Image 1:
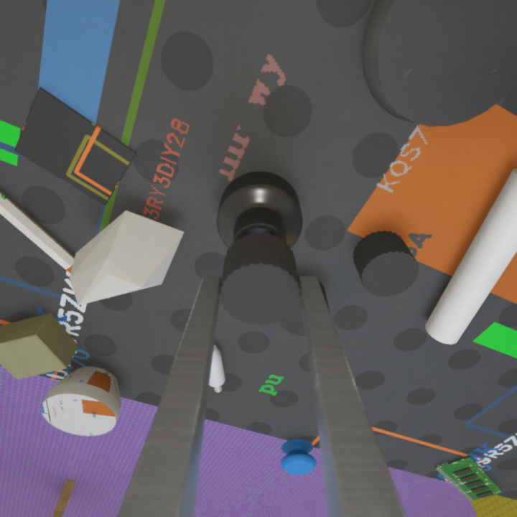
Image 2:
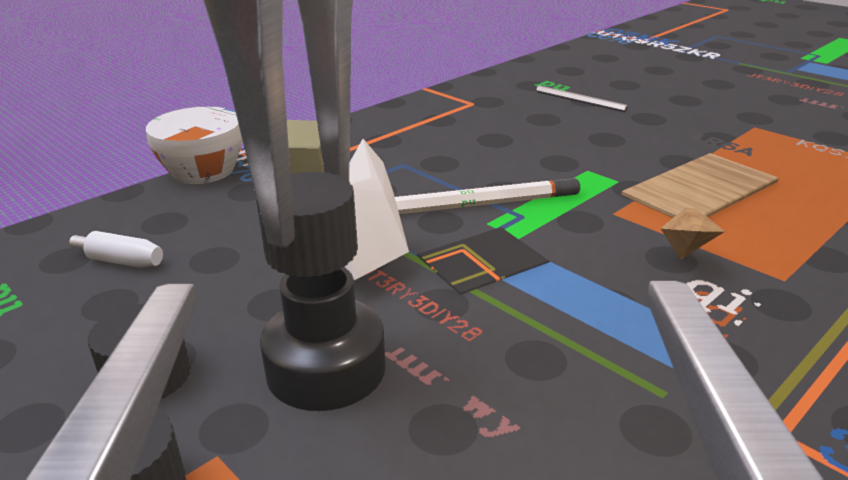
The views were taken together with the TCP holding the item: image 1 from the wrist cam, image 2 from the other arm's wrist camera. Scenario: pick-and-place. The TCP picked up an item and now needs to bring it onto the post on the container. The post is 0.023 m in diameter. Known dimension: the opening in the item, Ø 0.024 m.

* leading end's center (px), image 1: (259,263)
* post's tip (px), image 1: (259,247)
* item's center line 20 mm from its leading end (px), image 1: (260,296)
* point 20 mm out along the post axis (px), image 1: (259,276)
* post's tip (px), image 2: (316,280)
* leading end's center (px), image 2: (311,251)
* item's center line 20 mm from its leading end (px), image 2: (305,192)
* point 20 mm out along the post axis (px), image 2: (310,224)
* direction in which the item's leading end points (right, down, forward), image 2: [0.02, 0.85, 0.53]
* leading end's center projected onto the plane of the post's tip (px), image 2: (315,280)
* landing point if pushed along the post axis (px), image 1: (259,248)

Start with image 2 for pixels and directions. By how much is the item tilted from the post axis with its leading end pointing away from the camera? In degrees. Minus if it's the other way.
0

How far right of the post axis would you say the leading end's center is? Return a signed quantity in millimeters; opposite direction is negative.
-0.5

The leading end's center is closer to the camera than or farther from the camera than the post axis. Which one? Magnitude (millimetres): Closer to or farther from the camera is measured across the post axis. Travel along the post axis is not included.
farther, 0.1 mm
